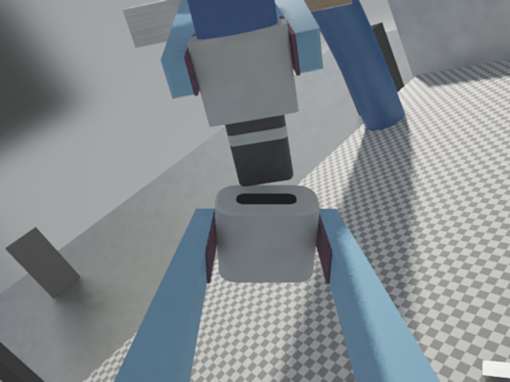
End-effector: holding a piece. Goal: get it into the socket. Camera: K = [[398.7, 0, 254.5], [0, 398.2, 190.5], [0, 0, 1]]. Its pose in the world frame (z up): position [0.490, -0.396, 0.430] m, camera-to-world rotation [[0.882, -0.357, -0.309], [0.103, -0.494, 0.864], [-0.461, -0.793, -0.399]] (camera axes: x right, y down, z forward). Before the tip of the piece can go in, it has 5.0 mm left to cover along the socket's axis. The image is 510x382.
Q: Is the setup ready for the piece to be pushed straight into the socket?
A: No. Swing the piece's tail end 10° right and 3° away from the camera, pivoting on its tip. Move the piece 0.0047 m toward the camera. Then guide it straight in.

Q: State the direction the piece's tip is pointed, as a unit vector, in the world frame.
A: [-0.30, 0.06, -0.95]

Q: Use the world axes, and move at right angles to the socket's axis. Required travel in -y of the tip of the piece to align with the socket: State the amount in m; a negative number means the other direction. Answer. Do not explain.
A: 0.0046

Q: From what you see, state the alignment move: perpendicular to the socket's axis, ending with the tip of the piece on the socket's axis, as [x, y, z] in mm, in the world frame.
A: [0.4, -4.6, -0.2]

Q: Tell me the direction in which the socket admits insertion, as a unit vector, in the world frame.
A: [-0.46, 0.00, -0.89]

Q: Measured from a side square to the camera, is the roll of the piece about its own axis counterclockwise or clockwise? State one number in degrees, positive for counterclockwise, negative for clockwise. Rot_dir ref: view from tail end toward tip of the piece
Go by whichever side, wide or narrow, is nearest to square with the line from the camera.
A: -5
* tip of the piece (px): (266, 179)
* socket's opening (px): (266, 198)
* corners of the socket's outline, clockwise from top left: (236, 193), (295, 193), (297, 204), (235, 204)
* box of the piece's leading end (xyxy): [240, 172, 292, 186]
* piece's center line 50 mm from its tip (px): (236, 28)
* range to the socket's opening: 13.7 cm
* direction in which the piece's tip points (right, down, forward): [0.18, 0.83, 0.53]
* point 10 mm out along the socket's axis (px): (266, 172)
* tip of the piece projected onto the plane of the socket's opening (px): (266, 192)
